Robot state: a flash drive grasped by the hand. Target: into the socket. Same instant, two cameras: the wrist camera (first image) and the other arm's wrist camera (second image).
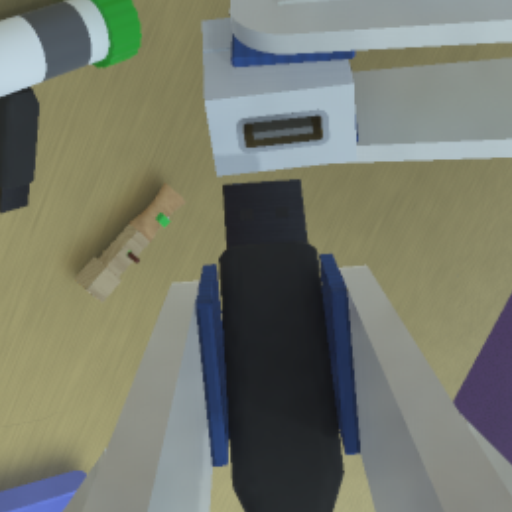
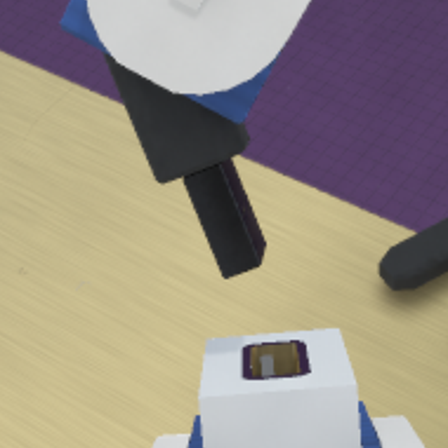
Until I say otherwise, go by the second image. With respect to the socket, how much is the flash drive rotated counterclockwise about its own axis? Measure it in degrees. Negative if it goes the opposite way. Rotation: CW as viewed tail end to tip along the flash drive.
-4

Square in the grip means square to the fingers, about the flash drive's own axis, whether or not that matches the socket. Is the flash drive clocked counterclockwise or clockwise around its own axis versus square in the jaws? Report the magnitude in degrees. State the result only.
Clockwise, 2°

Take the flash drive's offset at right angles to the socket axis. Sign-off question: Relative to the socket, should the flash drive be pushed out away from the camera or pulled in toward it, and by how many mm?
In toward the camera, 4.4 mm

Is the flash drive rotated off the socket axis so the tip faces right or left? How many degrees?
Right, 17°
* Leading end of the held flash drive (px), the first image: [261, 188]
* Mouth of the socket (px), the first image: [283, 131]
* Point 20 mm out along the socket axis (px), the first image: [294, 218]
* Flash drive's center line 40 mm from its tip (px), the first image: [285, 449]
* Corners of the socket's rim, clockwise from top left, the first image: [242, 123], [321, 114], [323, 139], [245, 148]
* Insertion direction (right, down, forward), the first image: [-0.05, -0.65, 0.76]
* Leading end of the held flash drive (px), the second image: [246, 262]
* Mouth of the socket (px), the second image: [274, 359]
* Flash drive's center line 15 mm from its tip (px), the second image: [195, 138]
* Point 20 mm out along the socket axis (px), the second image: [259, 179]
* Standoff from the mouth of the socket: 10.3 mm
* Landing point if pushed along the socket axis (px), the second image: [254, 350]
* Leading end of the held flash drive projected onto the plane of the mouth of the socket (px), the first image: [257, 145]
